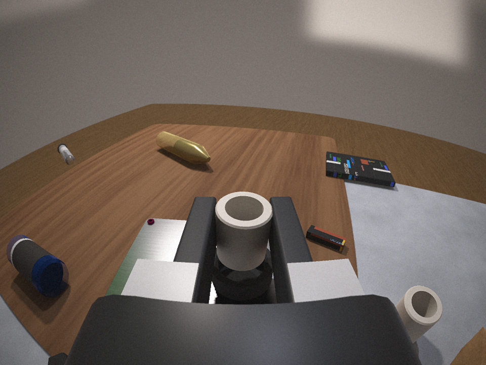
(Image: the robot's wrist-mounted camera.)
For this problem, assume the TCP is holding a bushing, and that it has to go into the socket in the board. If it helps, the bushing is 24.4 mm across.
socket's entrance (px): [241, 260]
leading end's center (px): [241, 251]
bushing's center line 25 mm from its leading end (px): [243, 214]
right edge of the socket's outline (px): [265, 260]
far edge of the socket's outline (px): [241, 244]
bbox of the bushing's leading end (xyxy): [217, 234, 265, 270]
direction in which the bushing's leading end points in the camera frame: [-0.05, 0.84, 0.55]
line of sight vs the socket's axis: 41°
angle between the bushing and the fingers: 83°
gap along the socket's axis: 0.7 cm
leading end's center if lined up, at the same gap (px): [241, 251]
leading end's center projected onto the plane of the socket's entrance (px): [241, 260]

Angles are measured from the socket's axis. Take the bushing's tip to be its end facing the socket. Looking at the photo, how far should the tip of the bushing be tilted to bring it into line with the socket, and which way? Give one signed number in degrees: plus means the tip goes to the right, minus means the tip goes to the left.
3°

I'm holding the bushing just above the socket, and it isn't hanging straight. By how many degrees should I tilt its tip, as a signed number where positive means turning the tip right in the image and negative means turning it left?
3°

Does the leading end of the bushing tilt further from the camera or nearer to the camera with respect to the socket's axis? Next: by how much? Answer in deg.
further, 4°

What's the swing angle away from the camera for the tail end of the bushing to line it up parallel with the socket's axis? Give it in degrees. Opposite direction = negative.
4

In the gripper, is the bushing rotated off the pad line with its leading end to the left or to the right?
left

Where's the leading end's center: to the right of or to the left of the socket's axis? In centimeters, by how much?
0.0 cm
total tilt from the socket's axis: 5°
